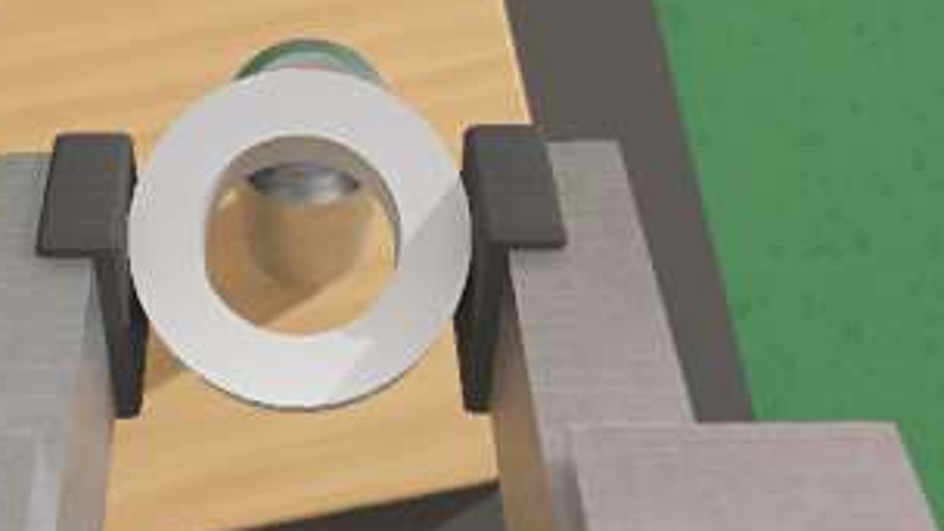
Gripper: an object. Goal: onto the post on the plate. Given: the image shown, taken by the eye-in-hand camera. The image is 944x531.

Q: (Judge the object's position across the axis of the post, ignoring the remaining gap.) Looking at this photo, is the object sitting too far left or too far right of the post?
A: It's sitting too far left.
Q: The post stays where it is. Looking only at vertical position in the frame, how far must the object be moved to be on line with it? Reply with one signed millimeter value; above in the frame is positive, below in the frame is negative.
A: +14 mm
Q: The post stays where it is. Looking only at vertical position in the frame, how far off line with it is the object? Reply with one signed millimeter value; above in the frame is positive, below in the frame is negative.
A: -14 mm
